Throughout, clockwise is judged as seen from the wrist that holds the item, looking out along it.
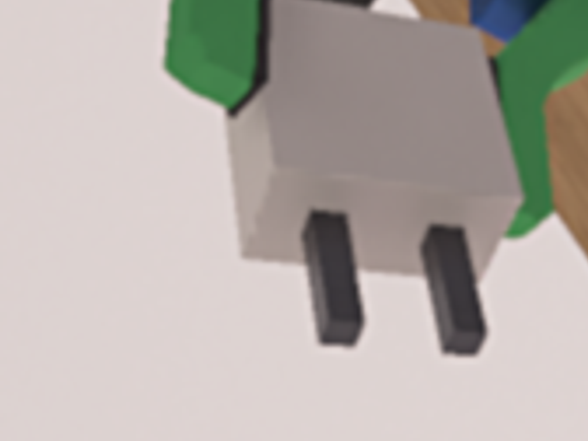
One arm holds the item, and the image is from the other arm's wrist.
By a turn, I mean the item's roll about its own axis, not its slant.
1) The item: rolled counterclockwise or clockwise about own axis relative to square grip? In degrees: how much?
clockwise, 18°
